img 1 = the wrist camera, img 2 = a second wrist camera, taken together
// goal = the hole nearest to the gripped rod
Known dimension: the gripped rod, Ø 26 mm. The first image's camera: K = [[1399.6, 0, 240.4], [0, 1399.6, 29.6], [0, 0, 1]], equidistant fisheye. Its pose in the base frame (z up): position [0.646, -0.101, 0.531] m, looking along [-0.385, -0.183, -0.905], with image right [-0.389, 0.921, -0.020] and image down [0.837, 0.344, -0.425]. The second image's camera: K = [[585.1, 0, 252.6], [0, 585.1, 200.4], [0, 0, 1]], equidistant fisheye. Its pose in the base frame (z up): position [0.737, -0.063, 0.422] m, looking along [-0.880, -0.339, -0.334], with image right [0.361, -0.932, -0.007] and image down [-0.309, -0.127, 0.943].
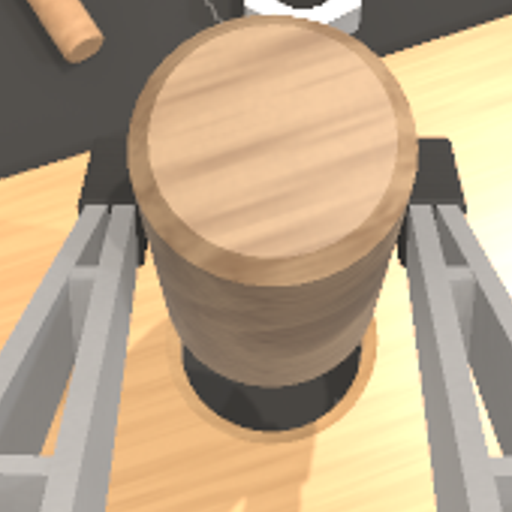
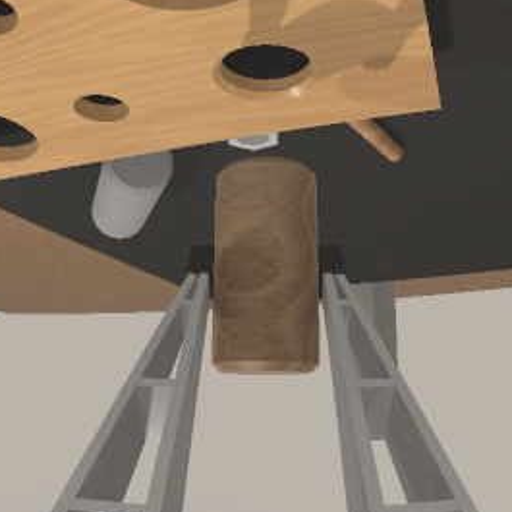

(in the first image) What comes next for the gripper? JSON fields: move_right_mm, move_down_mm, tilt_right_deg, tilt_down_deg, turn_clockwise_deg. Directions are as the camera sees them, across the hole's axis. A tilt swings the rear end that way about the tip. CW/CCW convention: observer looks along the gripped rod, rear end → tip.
{"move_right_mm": 0.0, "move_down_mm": 0.0, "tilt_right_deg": 0, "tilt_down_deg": 0, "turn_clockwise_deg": 0}

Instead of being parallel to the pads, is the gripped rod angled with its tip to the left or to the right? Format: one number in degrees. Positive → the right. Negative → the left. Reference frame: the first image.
0
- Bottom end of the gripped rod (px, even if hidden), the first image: [271, 285]
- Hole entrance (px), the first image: [271, 339]
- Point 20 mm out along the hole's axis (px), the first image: [271, 306]
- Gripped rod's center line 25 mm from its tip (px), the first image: [271, 225]
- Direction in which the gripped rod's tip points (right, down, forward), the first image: [0.02, 0.43, 0.90]
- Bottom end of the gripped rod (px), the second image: [266, 173]
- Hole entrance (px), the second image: [266, 75]
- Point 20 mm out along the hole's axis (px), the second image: [266, 138]
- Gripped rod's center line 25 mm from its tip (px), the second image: [266, 266]
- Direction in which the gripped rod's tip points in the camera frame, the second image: [0.01, -0.94, 0.33]
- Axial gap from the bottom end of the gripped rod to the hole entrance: 30.2 mm
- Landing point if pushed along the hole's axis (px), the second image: [266, 75]
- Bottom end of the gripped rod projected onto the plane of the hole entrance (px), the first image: [271, 339]
